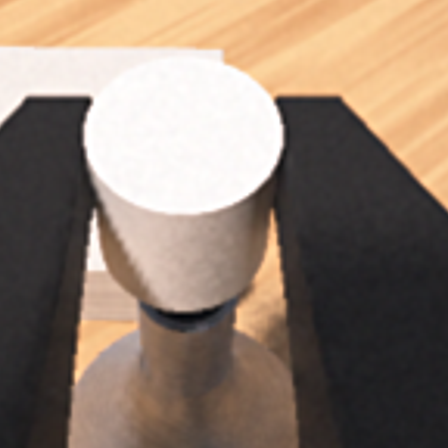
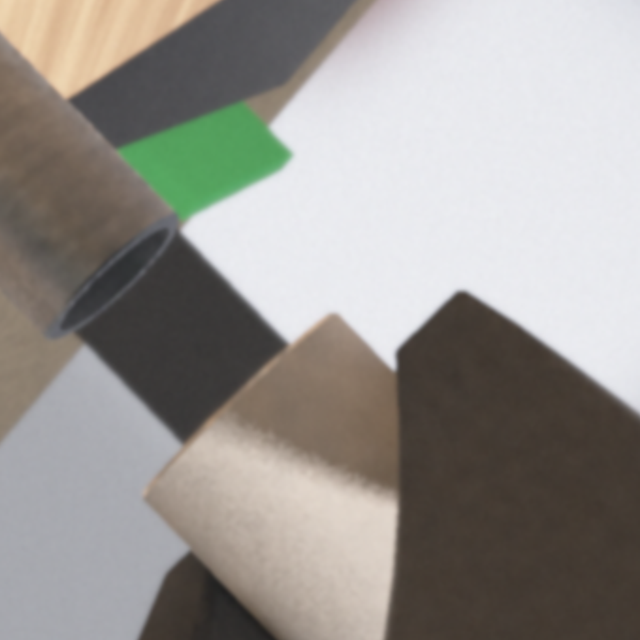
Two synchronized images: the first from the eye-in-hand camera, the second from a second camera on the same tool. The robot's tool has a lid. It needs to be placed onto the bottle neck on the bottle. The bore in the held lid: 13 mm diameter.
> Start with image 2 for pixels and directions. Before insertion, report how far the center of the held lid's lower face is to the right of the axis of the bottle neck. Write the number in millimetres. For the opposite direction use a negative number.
0

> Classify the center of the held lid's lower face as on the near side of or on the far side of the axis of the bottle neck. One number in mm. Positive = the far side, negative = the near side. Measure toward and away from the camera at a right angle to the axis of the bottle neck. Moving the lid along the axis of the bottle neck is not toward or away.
-1

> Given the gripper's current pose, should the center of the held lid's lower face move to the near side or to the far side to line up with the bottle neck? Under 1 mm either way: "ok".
ok

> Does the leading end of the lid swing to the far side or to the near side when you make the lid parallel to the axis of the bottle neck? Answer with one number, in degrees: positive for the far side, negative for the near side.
0
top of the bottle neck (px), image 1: [187, 285]
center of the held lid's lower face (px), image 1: [183, 237]
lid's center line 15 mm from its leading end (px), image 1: [183, 149]
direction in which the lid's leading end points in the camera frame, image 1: [0.00, 0.68, 0.73]
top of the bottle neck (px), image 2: [115, 279]
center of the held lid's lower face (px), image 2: [238, 402]
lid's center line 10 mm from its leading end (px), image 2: [348, 515]
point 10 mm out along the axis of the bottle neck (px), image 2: [224, 391]
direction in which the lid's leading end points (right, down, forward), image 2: [-0.70, -0.72, 0.02]
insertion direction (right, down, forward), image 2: [-0.70, -0.72, 0.02]
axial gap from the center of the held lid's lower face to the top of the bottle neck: 11 mm
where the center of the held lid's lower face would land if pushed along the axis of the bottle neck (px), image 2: [116, 276]
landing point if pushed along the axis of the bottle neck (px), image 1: [183, 289]
